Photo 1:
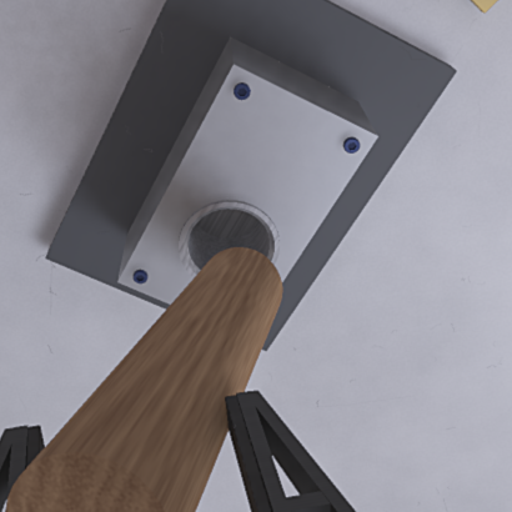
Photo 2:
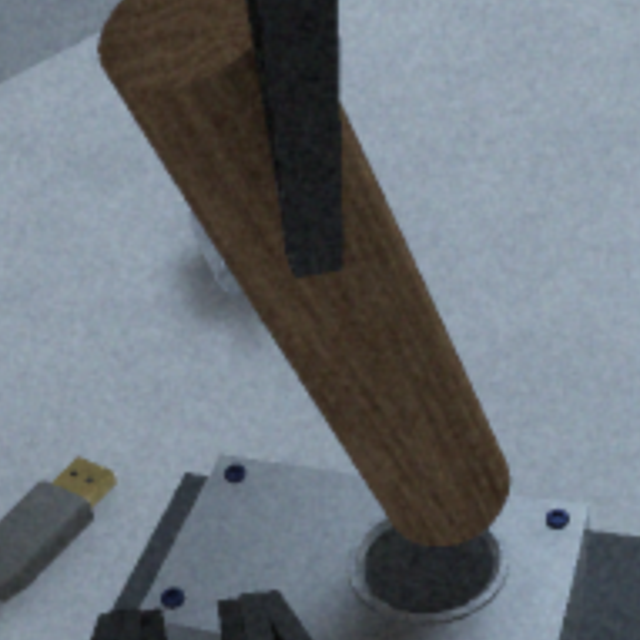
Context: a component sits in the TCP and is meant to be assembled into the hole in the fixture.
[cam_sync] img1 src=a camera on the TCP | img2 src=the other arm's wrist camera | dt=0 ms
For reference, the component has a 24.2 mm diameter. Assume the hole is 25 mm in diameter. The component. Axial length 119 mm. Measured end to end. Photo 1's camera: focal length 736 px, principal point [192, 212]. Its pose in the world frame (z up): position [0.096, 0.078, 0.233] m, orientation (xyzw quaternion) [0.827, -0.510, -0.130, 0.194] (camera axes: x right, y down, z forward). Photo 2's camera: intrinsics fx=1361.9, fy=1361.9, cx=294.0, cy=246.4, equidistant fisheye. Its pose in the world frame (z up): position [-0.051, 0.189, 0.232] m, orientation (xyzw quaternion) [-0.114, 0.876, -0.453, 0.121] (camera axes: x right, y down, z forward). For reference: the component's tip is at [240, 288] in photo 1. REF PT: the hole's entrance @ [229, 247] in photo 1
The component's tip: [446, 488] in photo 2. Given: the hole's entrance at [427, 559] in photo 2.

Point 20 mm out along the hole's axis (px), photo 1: [230, 283]
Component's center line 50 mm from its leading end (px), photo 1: [202, 350]
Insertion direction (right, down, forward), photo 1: [0.02, -0.45, 0.89]
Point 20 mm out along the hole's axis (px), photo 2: [422, 484]
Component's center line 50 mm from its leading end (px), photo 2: [365, 338]
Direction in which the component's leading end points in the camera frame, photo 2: [0.34, 0.60, 0.72]
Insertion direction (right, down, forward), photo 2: [0.11, 0.82, 0.56]
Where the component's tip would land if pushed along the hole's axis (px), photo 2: [449, 542]
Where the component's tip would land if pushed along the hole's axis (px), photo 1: [238, 261]

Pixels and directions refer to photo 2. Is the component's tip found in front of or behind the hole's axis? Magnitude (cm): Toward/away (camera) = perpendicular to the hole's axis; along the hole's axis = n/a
Behind, 0.40 cm

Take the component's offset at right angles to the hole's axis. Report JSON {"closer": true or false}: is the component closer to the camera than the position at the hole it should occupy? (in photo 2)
{"closer": false}

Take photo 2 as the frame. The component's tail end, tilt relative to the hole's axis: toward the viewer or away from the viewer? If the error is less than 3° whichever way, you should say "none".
Toward

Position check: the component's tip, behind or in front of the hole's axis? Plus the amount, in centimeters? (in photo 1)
Behind, 0.52 cm
